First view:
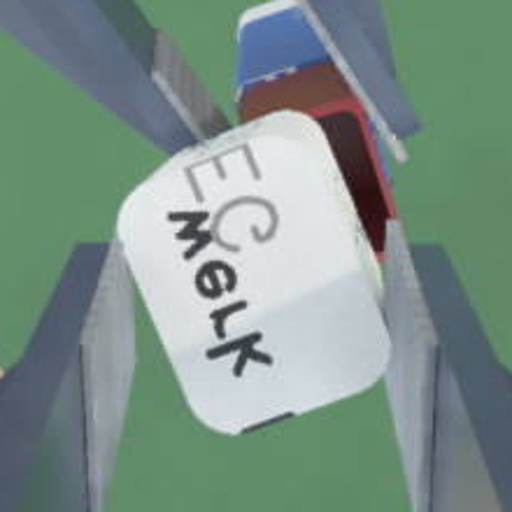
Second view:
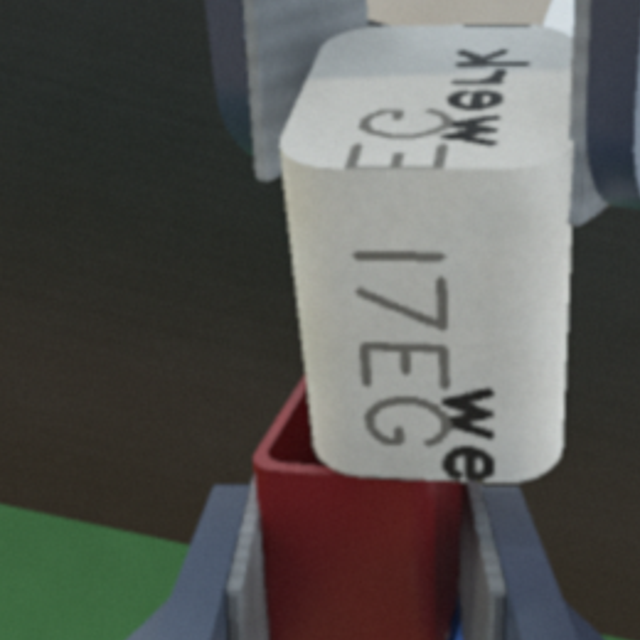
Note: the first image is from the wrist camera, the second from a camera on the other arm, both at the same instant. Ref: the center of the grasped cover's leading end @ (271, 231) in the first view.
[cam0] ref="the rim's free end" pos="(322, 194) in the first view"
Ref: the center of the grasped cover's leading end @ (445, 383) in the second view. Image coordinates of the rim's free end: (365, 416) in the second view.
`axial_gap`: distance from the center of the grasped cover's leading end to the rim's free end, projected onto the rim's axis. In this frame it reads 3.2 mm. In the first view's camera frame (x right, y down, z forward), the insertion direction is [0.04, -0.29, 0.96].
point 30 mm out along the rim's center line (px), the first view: (339, 297)
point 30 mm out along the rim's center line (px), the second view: (353, 89)
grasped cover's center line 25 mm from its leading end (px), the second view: (437, 129)
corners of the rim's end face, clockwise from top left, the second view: (312, 362), (470, 372), (430, 484), (245, 467)
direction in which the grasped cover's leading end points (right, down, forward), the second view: [0.07, 0.81, 0.59]
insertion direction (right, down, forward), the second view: [0.04, 0.91, 0.42]
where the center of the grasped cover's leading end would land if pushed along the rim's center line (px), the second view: (445, 415)
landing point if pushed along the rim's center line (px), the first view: (271, 222)
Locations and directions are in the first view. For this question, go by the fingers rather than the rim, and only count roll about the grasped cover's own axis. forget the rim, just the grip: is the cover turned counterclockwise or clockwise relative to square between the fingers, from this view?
counterclockwise
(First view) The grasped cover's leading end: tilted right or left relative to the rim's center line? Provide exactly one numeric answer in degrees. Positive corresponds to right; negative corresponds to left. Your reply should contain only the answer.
3
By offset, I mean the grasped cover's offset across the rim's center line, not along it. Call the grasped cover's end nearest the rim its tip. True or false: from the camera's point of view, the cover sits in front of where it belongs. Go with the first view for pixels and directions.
False
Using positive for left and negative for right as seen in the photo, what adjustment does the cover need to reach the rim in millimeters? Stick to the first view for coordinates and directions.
-7 mm
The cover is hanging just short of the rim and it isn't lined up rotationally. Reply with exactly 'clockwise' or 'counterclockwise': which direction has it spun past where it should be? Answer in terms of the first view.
counterclockwise
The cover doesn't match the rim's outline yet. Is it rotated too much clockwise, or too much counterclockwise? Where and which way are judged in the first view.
It's rotated too much counterclockwise.
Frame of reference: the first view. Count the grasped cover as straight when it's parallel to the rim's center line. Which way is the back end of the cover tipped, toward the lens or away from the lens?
Toward the lens
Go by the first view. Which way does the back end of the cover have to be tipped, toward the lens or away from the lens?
Away from the lens
